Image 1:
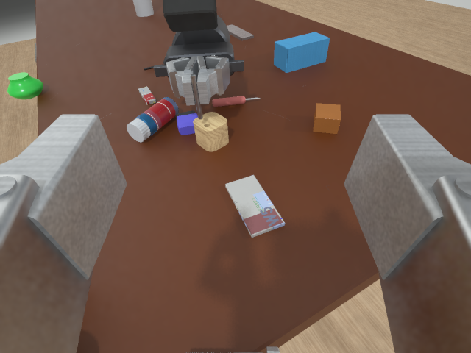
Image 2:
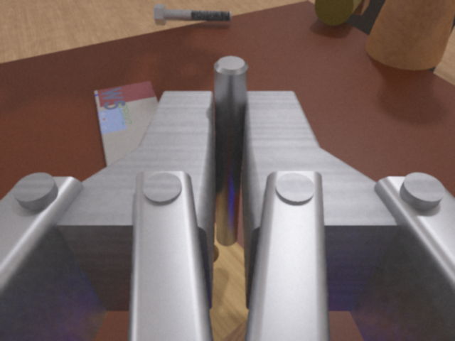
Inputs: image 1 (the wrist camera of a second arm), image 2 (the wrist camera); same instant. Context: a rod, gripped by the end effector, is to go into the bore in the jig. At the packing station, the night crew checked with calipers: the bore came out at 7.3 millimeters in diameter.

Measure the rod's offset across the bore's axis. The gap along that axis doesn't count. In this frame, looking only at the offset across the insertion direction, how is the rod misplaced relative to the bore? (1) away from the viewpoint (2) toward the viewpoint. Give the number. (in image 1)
1
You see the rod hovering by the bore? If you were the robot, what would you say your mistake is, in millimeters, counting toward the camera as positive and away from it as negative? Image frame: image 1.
-1.7 mm
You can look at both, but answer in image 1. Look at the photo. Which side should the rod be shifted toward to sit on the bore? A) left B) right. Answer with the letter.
B
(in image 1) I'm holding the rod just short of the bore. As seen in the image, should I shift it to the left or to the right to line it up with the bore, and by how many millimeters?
To the right, 5.5 mm
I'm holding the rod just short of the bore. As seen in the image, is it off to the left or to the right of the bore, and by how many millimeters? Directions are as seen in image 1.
To the left, 5.5 mm
